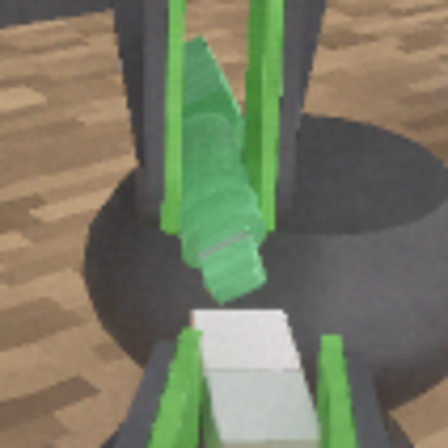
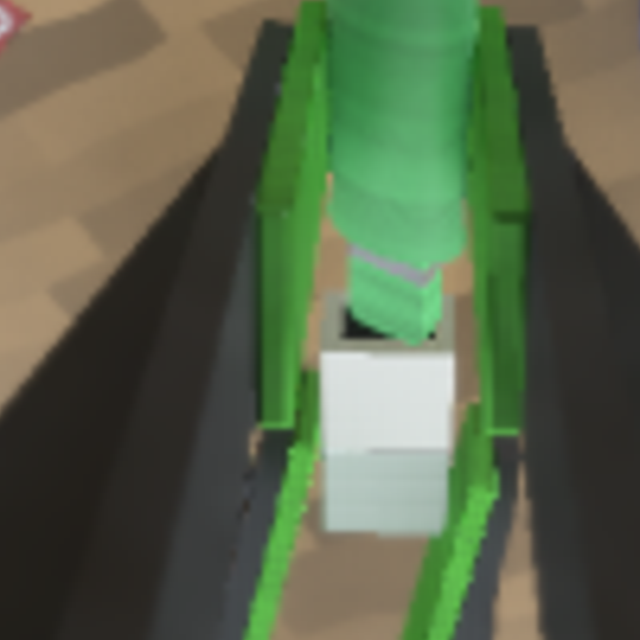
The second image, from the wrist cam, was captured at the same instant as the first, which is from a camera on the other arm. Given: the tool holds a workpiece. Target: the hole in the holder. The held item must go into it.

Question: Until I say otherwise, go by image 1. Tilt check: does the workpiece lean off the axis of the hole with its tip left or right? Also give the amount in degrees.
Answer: 0.0°
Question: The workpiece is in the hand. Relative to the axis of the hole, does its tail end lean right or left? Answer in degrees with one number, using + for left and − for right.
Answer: 0.0
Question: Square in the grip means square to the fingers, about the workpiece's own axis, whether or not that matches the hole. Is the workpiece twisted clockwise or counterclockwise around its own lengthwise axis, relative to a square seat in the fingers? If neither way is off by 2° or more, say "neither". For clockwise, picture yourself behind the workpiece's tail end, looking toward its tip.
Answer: Clockwise
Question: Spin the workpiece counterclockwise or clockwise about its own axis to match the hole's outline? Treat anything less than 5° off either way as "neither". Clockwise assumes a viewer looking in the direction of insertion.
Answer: Counterclockwise
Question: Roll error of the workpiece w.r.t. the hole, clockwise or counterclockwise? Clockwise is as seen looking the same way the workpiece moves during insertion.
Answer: Clockwise
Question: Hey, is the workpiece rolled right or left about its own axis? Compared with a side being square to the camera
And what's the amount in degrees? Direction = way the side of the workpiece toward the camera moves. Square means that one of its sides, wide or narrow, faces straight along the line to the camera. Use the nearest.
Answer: 12.9° left
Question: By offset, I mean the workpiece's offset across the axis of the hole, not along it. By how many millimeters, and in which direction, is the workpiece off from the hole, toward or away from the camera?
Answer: 4 mm toward the camera
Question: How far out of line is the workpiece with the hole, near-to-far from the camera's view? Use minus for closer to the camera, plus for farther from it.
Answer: -4 mm
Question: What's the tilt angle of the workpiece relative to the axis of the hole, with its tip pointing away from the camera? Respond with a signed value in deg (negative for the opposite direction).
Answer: 0.1
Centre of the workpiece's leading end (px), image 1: (237, 287)
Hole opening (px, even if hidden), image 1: (235, 333)
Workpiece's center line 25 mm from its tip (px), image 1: (210, 190)
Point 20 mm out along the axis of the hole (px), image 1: (213, 249)
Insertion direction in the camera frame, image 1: [0.17, 0.59, -0.79]
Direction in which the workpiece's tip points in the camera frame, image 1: [0.17, 0.59, -0.79]
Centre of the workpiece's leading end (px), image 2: (394, 324)
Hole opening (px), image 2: (388, 322)
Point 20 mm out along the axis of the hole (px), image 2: (391, 141)
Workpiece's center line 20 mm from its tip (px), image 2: (398, 136)
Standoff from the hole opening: 4 mm
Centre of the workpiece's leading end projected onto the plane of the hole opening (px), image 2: (393, 358)
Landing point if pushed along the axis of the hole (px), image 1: (242, 305)
